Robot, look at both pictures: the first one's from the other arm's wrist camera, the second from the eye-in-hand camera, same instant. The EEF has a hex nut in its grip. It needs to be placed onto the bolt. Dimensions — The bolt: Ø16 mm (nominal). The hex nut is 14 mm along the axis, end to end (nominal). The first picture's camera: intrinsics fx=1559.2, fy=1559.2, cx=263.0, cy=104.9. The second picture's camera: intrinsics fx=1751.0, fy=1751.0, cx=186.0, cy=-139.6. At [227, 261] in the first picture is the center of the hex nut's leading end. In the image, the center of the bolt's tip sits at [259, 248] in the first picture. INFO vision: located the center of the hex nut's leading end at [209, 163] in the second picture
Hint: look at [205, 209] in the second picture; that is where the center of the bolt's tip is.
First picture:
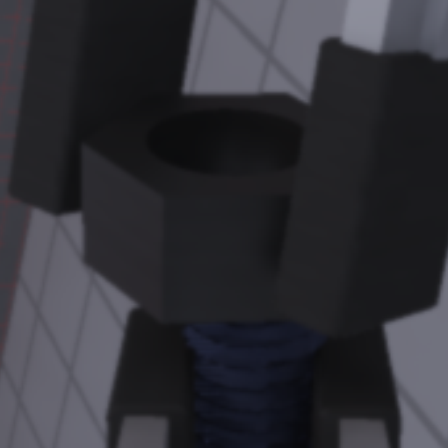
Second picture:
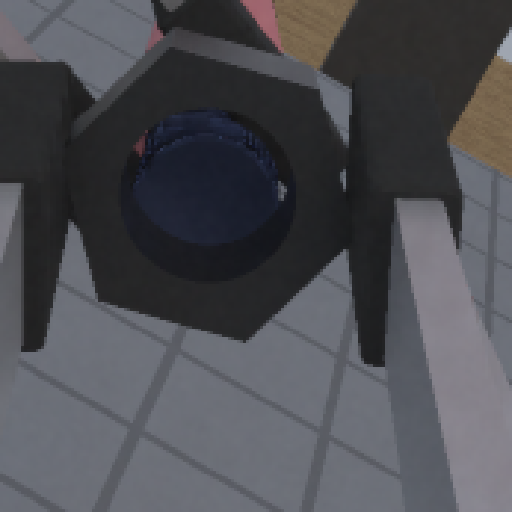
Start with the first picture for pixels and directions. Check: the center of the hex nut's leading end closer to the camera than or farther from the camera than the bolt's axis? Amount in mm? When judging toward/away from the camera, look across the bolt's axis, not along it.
3.7 mm closer
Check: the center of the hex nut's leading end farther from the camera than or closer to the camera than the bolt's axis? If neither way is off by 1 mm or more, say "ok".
Closer
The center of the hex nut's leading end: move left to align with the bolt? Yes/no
No
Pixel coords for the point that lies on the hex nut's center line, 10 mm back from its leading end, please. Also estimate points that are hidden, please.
[229, 173]
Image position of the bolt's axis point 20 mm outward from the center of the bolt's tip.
[264, 72]
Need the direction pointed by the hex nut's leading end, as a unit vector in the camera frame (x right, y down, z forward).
[-0.03, 0.93, 0.37]
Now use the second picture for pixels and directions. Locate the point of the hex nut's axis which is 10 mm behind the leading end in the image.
[208, 186]
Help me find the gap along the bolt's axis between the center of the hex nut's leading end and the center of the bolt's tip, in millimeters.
0.3
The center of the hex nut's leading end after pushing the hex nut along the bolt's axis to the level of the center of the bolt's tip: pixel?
[209, 162]
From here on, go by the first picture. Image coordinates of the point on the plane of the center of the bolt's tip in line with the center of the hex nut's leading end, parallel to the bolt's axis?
[227, 264]
